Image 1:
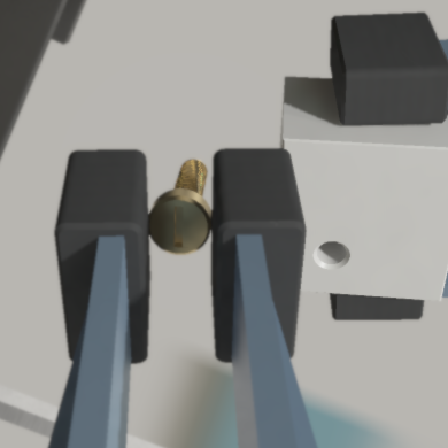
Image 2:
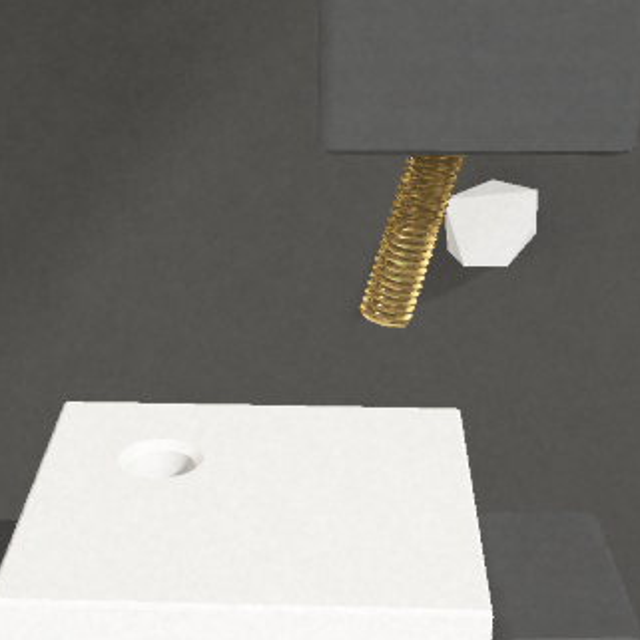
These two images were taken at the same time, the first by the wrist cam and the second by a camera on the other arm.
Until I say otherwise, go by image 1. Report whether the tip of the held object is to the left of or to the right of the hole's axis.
Left
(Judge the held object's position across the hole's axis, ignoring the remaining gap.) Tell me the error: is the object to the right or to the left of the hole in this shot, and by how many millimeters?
To the left, 20.5 millimeters
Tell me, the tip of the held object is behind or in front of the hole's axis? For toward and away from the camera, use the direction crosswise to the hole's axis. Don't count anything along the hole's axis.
In front
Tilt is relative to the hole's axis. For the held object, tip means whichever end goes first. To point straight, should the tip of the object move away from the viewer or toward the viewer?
toward
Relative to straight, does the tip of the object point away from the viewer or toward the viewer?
away
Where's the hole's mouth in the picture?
[331, 255]
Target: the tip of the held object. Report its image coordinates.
[193, 171]
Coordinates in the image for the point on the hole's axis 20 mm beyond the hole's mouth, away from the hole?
[336, 353]
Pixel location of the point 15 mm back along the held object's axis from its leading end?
[183, 210]
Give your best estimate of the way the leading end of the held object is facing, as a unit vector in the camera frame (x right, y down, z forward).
[0.10, -0.33, 0.94]
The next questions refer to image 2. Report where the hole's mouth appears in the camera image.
[160, 458]
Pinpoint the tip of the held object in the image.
[383, 317]
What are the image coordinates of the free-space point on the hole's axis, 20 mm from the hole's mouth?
[147, 147]
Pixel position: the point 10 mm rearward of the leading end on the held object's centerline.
[424, 192]
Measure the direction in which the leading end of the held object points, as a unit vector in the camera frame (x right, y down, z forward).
[-0.25, 0.82, 0.51]
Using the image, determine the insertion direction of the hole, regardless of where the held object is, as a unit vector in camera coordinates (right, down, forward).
[0.00, 0.86, 0.50]
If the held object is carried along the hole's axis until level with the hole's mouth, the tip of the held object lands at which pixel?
[383, 338]
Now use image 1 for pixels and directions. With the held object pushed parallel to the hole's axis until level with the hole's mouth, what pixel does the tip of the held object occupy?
[195, 164]
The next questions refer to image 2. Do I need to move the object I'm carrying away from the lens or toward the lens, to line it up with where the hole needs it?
I need to move it toward the lens.
